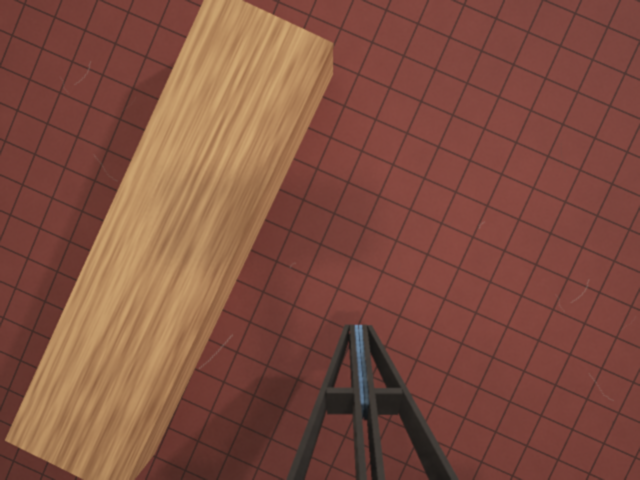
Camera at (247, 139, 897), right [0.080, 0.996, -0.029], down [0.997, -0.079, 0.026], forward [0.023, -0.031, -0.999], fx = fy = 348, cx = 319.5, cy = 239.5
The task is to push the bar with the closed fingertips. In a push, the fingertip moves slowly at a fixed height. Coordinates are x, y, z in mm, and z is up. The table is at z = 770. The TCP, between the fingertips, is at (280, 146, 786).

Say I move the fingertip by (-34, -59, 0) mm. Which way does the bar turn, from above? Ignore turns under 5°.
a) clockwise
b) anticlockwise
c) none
c
